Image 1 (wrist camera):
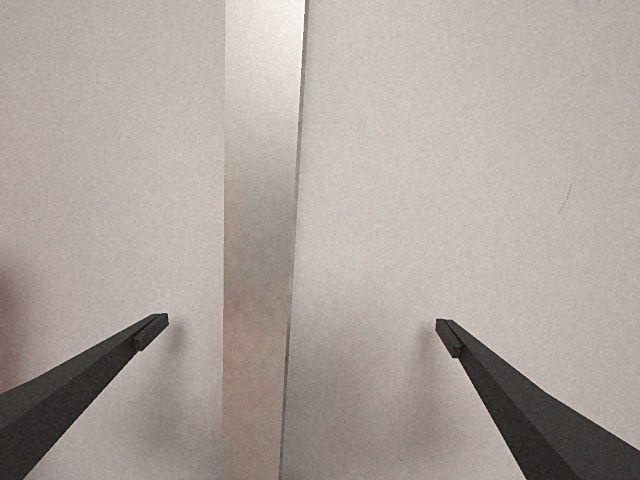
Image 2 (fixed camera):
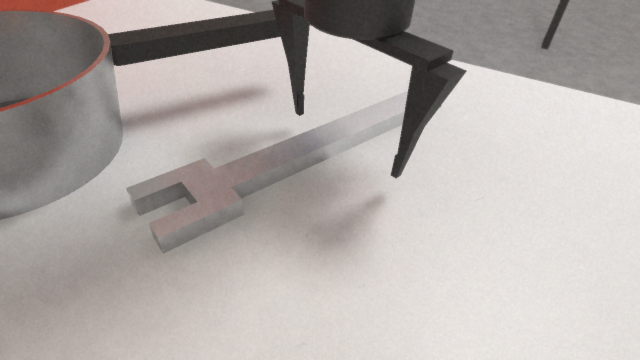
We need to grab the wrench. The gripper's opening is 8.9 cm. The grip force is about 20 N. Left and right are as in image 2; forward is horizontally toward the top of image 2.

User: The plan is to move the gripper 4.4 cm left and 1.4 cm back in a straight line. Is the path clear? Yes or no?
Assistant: Yes
